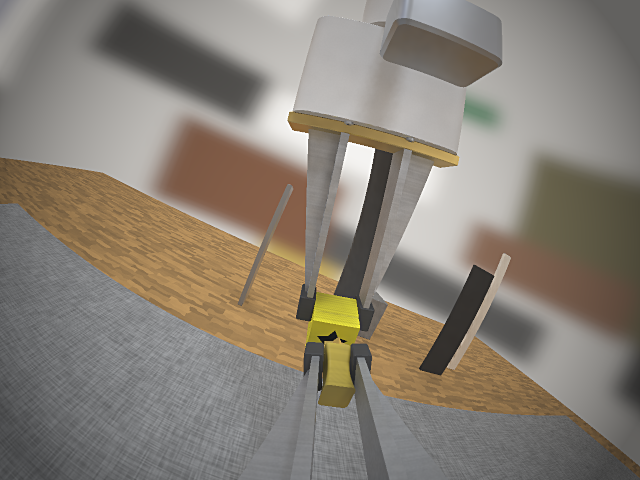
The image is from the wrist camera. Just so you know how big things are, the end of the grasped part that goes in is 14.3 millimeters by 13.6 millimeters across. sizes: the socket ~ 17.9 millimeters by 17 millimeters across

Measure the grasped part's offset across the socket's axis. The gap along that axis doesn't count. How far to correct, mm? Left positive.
2.6 mm

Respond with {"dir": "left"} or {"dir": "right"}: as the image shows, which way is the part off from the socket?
{"dir": "right"}
